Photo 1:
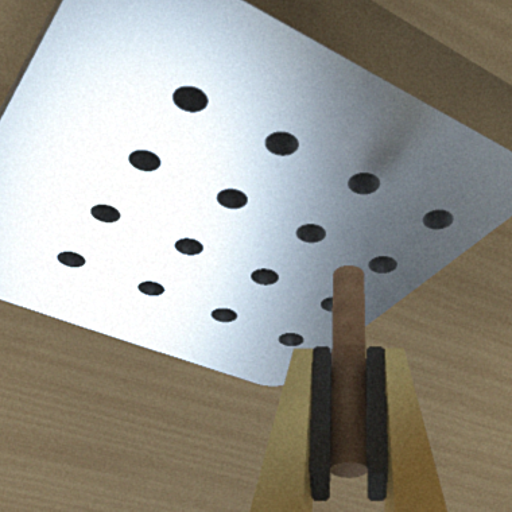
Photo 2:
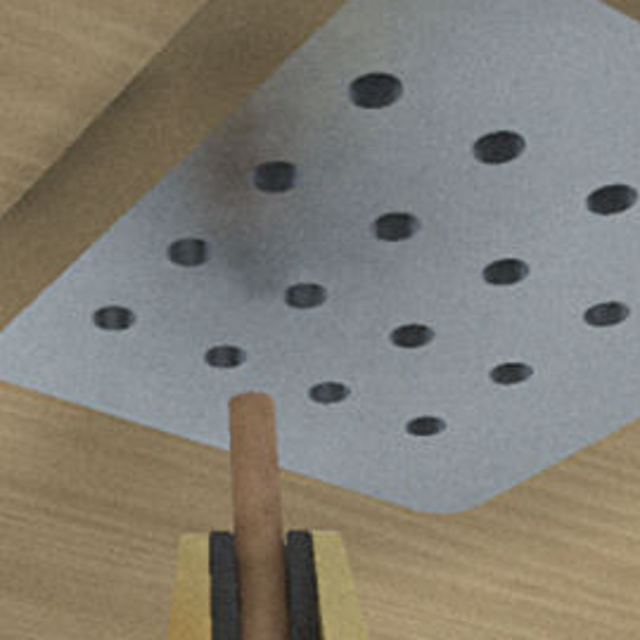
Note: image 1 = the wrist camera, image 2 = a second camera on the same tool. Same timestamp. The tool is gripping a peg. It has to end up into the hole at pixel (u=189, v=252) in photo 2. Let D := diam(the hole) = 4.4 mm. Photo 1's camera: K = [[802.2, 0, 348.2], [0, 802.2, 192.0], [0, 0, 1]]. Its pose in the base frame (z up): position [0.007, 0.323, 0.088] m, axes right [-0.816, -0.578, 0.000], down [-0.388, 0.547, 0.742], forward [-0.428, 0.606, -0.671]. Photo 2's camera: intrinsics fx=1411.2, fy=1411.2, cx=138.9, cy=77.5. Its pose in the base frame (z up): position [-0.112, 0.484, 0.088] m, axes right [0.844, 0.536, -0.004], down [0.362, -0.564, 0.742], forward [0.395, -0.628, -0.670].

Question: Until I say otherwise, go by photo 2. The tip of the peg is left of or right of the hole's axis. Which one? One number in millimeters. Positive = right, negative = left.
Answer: 5

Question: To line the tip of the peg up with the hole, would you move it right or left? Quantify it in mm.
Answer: Left, 5 mm
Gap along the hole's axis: 9 mm
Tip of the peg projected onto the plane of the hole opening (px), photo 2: x=246, y=314
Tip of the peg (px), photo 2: x=251, y=403
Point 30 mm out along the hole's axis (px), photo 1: x=389, y=457
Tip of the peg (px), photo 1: x=348, y=274
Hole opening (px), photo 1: x=382, y=264
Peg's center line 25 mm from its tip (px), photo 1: x=348, y=456
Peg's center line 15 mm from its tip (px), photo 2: x=260, y=566
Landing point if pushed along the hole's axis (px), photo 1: x=348, y=220

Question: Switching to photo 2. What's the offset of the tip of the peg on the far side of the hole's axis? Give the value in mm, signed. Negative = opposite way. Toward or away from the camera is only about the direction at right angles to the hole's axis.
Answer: 10

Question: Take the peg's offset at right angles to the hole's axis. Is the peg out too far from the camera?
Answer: Yes
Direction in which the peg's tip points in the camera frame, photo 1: [0.00, -0.74, 0.67]

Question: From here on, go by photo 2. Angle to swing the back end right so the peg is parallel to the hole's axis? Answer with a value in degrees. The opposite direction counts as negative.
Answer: 0

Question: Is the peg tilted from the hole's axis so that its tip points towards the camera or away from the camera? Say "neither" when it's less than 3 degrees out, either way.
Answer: neither
